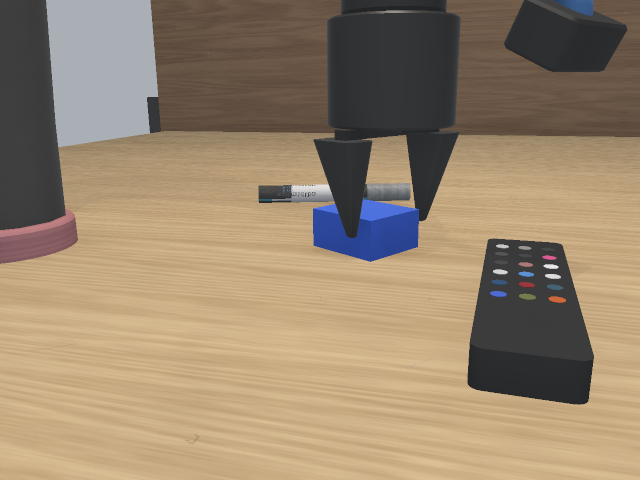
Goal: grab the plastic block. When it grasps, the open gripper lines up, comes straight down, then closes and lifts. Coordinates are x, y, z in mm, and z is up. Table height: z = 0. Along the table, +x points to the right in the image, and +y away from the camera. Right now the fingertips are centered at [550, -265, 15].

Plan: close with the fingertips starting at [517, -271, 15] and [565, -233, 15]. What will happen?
It's held firmly, and lifts cleanly.
